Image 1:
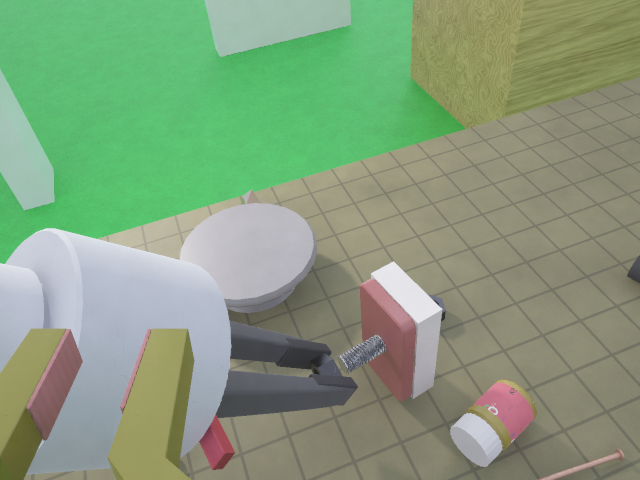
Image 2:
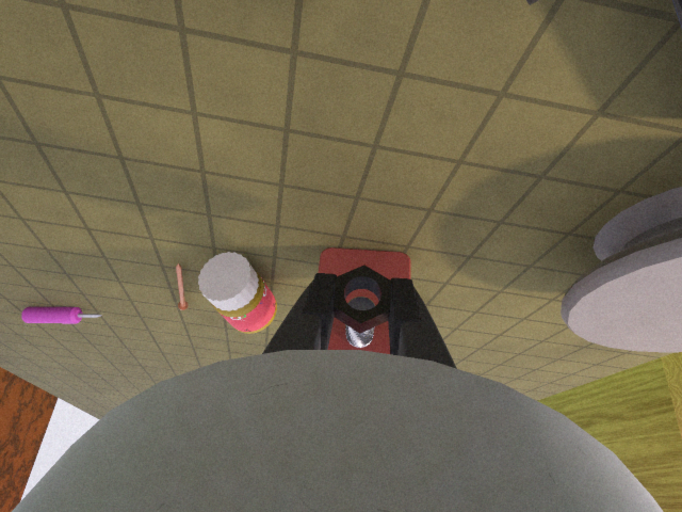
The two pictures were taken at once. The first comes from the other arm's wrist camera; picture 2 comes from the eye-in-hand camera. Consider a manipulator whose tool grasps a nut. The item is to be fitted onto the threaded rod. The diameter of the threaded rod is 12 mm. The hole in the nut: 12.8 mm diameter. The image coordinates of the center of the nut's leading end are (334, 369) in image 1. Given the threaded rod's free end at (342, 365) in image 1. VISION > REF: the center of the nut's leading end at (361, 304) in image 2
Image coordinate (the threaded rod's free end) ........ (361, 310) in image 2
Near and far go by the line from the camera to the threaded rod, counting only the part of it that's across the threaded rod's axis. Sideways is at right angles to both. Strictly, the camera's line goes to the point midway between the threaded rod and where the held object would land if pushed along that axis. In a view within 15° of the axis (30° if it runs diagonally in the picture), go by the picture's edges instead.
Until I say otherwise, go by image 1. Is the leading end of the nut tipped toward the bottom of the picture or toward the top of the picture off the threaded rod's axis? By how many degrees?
0°
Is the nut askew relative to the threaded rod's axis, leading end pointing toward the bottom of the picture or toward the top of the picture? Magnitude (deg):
0°
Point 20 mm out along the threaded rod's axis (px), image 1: (312, 382)
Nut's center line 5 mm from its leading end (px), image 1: (327, 373)
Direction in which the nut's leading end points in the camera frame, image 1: [0.85, -0.42, 0.32]
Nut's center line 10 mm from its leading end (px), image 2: (362, 293)
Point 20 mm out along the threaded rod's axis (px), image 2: (362, 287)
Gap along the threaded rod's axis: 5.4 mm
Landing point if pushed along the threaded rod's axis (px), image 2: (361, 310)
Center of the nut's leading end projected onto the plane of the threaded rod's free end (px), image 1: (342, 365)
